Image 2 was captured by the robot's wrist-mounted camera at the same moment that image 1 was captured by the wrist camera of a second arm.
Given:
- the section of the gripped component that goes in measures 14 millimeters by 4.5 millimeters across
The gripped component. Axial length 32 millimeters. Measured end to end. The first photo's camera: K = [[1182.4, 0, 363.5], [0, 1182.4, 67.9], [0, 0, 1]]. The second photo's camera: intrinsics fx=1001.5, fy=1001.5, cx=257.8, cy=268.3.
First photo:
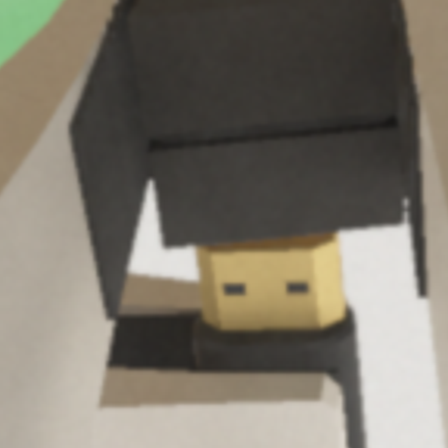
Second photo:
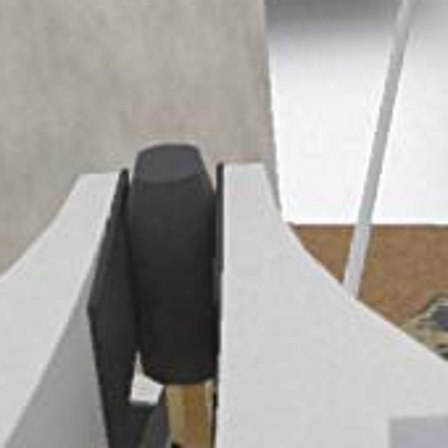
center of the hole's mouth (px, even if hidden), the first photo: (283, 208)
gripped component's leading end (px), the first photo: (265, 238)
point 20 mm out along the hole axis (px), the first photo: (302, 384)
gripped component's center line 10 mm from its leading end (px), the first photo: (275, 327)
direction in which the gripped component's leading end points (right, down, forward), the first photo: [-0.07, -0.94, -0.34]
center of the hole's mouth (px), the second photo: (198, 425)
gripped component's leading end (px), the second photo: (193, 415)
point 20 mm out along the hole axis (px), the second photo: (183, 277)
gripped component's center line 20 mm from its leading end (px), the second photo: (177, 262)
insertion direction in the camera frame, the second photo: [0.06, 0.89, 0.44]
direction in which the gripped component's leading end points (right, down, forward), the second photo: [0.06, 0.89, 0.44]
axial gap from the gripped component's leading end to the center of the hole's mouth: 3.0 mm
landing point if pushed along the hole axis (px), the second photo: (195, 435)
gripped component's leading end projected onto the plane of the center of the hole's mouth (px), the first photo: (262, 211)
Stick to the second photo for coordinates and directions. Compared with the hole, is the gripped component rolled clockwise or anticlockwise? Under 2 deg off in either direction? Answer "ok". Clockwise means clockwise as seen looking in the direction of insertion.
anticlockwise
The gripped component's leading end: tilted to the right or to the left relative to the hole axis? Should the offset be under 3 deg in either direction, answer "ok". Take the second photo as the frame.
ok
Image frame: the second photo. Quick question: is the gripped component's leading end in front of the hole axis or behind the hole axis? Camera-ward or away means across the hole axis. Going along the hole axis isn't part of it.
in front
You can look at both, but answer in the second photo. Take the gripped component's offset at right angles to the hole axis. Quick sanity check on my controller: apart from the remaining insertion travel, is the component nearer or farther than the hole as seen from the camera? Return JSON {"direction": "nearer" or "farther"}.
{"direction": "nearer"}
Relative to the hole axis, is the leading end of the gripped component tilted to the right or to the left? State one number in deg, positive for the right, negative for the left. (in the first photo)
0
